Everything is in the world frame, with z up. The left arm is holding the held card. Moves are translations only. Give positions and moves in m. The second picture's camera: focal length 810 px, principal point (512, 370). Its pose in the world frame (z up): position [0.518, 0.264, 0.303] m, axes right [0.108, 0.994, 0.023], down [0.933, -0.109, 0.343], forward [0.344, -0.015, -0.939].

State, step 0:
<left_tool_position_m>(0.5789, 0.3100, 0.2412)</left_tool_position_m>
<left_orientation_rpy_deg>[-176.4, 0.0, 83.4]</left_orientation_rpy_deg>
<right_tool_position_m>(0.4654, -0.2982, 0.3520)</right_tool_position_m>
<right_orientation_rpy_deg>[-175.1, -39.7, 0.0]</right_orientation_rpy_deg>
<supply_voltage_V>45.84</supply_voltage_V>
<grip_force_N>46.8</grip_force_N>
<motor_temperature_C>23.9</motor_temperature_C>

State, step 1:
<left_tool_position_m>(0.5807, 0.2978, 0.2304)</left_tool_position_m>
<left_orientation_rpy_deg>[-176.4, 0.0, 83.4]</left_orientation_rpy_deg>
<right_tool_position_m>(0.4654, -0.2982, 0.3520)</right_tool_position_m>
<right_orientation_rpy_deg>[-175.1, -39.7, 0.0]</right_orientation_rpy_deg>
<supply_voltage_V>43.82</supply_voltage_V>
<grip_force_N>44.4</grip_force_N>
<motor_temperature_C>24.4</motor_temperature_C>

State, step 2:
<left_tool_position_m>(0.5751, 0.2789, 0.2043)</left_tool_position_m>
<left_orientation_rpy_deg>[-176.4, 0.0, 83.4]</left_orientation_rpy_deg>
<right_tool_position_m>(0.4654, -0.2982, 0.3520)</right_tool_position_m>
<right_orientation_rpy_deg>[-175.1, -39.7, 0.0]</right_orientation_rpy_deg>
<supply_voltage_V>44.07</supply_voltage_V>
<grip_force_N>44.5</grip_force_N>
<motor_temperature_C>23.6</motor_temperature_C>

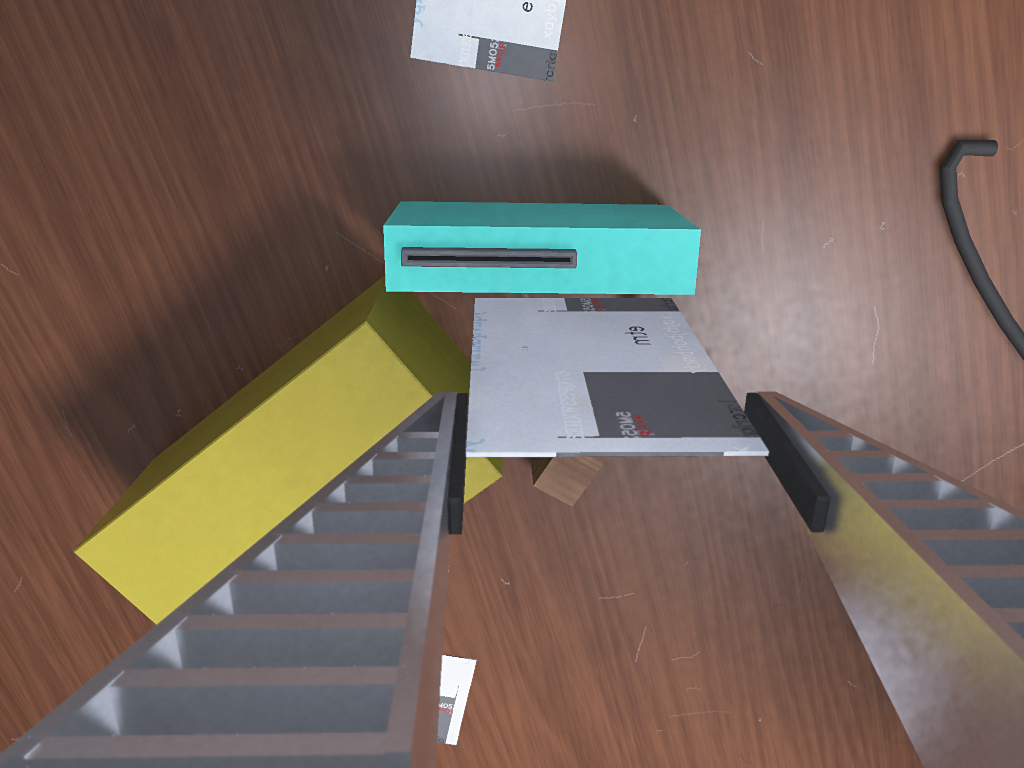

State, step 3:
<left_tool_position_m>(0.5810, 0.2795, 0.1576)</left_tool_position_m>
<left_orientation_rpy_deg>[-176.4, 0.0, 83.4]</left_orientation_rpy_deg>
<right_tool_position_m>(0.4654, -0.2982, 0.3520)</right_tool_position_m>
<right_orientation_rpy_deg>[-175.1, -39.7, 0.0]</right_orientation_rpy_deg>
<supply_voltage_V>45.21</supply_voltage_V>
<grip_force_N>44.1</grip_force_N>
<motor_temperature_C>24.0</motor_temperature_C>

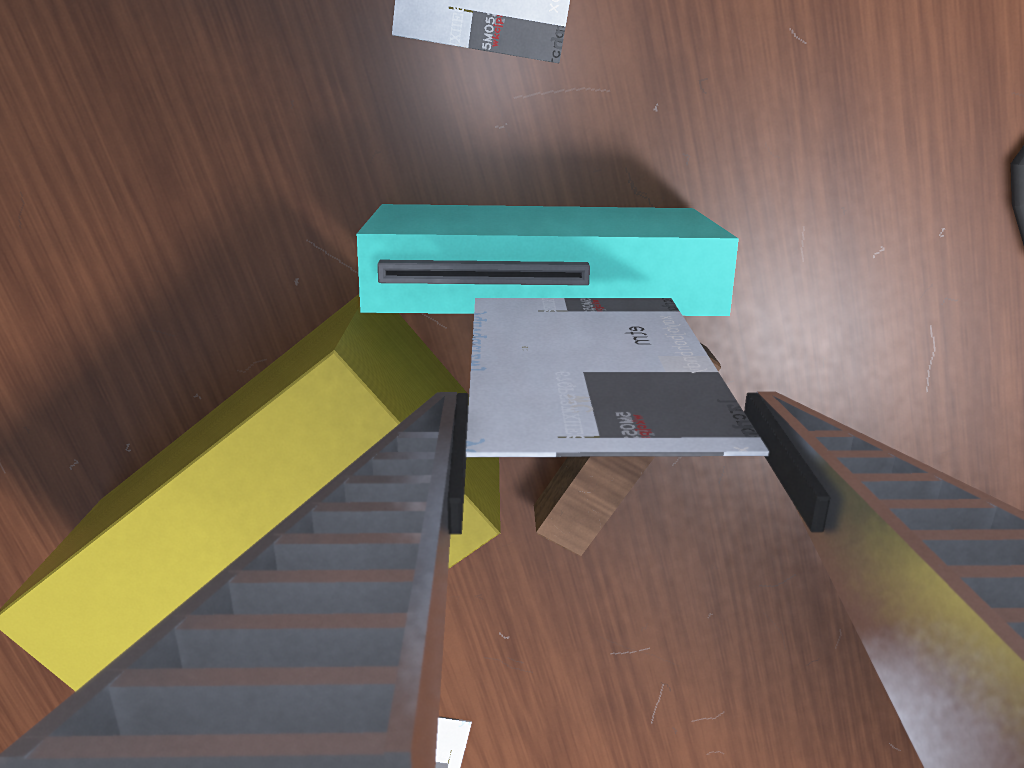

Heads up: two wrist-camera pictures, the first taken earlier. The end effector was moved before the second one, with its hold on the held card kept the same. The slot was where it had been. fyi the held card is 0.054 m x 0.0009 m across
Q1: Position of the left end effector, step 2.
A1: (0.5751, 0.2789, 0.2043)
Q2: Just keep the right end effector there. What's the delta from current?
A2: (0.0000, 0.0000, 0.0000)
